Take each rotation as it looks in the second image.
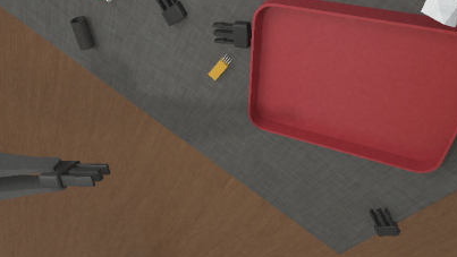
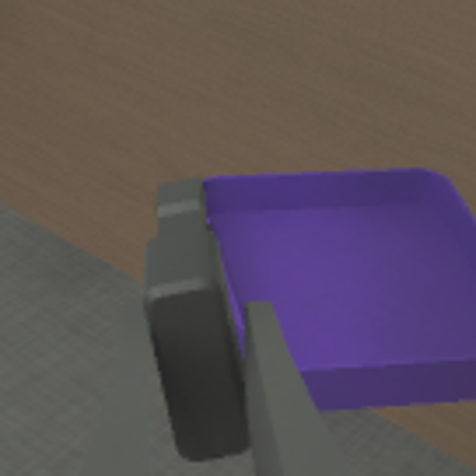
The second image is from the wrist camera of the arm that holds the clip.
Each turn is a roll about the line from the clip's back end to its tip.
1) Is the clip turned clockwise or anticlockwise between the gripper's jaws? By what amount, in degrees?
Anticlockwise, 12 degrees
